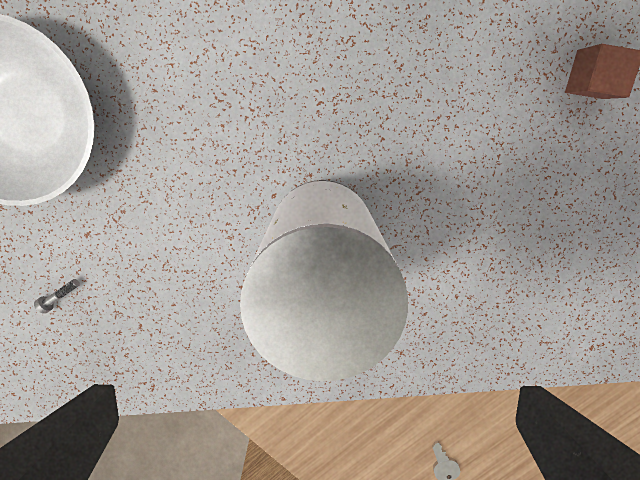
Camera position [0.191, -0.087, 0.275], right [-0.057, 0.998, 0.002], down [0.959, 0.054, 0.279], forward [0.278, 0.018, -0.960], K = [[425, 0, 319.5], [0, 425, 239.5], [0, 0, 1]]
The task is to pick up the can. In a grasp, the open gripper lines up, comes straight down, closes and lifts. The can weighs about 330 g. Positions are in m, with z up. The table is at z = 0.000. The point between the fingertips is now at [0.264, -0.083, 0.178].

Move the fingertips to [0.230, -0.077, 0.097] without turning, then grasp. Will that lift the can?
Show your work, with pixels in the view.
Open fingertips: [211, 214] and [462, 215]
Their height above the table: 0.097 m
Way in: clear.
The fingers overlap it by 0.025 m from their tips.
They only catch its edge, so the first finger pushes it aside.
Answer: No.
